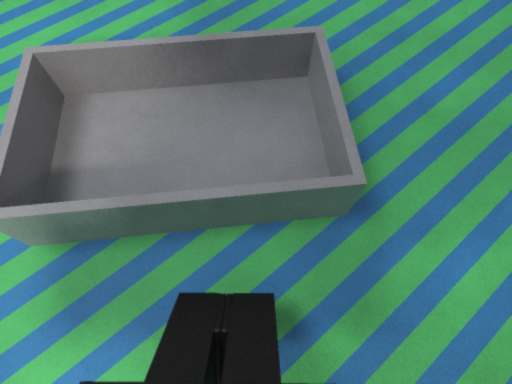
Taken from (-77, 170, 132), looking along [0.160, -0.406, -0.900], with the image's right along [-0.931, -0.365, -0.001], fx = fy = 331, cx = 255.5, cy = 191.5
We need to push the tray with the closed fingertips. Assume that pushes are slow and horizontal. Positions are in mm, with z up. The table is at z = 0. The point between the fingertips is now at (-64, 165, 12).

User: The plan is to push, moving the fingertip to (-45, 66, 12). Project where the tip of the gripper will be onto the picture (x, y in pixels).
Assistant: (273, 95)

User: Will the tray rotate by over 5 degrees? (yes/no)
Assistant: yes
